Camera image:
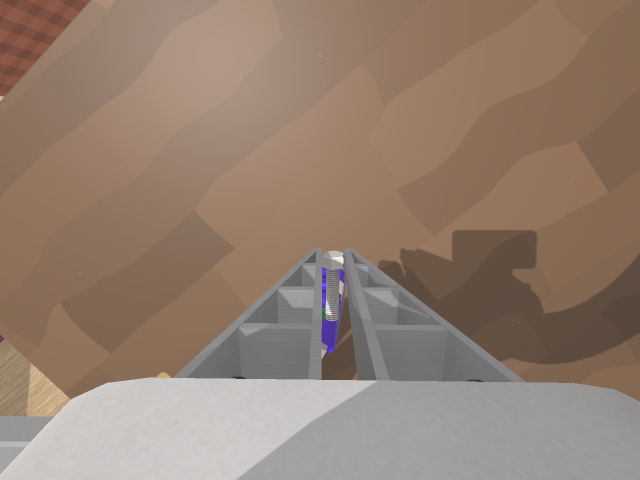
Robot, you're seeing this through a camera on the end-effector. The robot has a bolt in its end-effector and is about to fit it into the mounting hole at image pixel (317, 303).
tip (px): (331, 318)
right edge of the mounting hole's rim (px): (324, 303)
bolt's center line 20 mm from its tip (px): (332, 277)
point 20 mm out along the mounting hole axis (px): (318, 268)
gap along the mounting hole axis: 0.7 mm
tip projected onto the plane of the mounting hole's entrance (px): (331, 319)
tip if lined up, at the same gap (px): (318, 302)

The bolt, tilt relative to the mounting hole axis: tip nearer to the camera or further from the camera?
nearer

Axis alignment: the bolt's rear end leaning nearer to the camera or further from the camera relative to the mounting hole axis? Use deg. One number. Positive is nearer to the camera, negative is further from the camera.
-10.7

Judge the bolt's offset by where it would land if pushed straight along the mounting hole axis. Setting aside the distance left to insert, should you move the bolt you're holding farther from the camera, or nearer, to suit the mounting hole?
Farther

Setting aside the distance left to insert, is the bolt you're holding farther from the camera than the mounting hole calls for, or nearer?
Nearer
